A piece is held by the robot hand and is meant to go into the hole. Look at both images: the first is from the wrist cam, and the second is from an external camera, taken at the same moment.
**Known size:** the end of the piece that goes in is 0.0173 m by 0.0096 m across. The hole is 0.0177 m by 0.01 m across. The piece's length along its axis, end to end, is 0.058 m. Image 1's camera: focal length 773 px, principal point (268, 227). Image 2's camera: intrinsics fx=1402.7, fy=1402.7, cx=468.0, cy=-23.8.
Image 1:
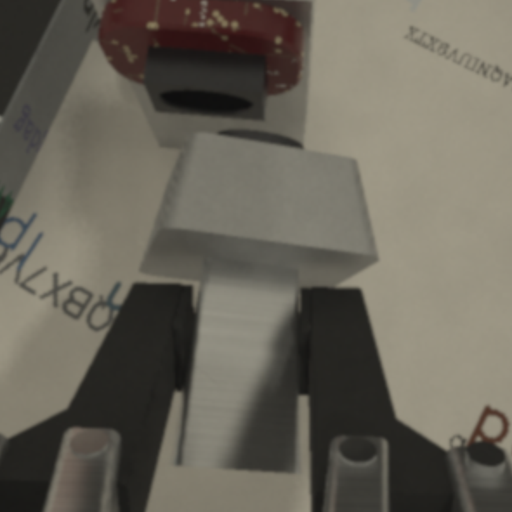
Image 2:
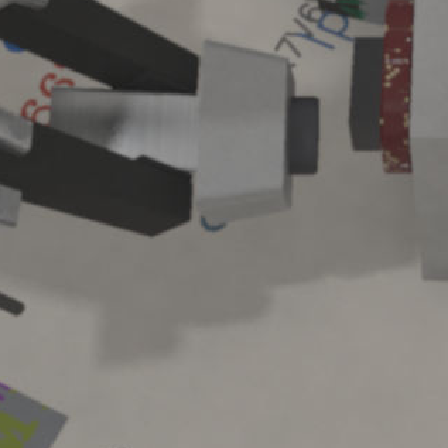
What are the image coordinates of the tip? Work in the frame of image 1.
(260, 141)
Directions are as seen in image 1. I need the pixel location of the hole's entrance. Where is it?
(206, 102)
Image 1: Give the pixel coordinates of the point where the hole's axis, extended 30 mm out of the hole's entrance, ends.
(186, 258)
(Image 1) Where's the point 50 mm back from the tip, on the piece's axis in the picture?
(239, 421)
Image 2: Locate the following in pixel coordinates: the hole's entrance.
(353, 93)
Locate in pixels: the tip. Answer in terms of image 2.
(318, 135)
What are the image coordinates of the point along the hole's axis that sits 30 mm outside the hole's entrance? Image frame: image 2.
(219, 92)
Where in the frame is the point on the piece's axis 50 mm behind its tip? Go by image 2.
(86, 134)
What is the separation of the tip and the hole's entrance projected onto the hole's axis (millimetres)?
7.1 mm
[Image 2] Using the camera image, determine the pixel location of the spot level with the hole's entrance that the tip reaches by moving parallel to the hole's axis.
(350, 135)
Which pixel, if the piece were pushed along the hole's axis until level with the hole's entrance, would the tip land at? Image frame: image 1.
(264, 105)
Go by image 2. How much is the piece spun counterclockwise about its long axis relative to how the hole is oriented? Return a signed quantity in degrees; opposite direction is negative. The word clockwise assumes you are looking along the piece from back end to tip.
-16
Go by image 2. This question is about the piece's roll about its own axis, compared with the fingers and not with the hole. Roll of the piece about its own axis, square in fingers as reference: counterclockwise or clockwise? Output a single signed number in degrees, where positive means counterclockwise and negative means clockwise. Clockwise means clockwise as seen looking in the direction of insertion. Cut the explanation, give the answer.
-16
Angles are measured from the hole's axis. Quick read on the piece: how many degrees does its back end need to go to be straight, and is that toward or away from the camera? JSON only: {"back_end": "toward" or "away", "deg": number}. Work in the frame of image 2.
{"back_end": "away", "deg": 4}
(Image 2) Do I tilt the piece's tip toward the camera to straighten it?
Yes.
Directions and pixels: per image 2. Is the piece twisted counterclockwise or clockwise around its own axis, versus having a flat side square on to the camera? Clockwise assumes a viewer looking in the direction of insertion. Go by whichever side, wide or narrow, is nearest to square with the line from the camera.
counterclockwise
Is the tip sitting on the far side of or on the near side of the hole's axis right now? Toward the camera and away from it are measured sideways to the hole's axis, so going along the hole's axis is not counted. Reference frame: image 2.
near side
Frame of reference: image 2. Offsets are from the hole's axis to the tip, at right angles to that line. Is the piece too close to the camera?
Yes.
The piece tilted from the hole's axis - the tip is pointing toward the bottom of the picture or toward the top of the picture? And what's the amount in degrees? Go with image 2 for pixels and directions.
0°
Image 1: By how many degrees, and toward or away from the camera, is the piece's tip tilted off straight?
3 degrees, away from the camera.
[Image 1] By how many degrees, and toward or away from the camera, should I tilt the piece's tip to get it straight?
3 degrees, toward the camera.
